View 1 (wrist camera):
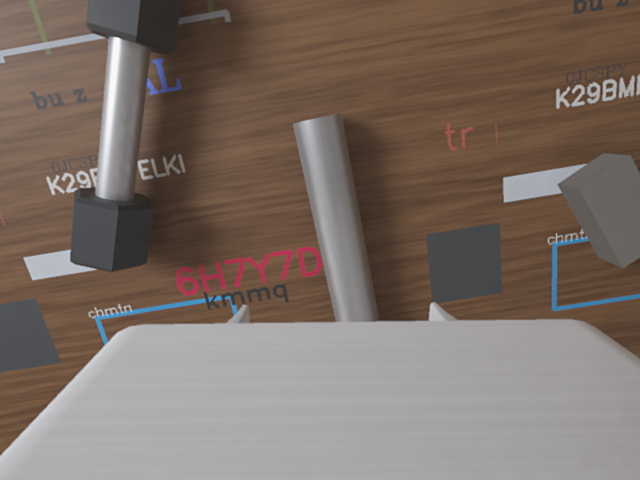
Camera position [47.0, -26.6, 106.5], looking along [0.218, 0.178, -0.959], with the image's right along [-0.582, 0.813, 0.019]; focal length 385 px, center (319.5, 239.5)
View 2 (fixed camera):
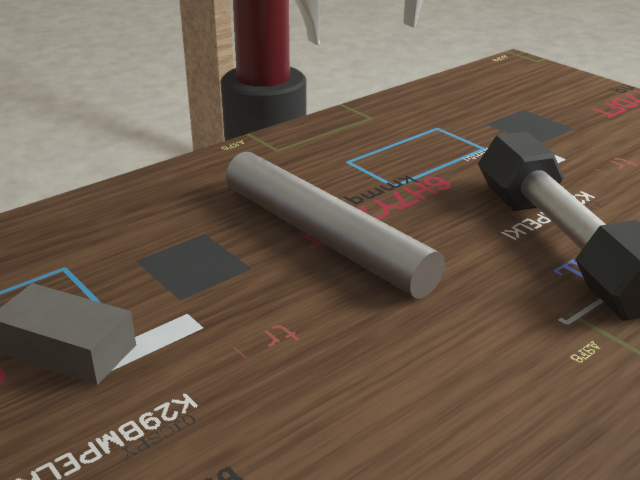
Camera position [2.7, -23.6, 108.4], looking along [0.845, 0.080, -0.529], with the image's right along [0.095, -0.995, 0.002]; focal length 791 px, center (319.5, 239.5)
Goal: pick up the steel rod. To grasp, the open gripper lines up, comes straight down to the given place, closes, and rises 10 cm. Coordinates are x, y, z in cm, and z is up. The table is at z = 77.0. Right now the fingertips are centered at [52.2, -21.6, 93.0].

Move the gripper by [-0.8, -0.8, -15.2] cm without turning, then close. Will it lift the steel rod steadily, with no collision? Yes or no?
No

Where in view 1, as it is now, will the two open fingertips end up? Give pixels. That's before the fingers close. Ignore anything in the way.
[277, 209] and [370, 209]

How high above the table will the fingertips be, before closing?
0.8 cm
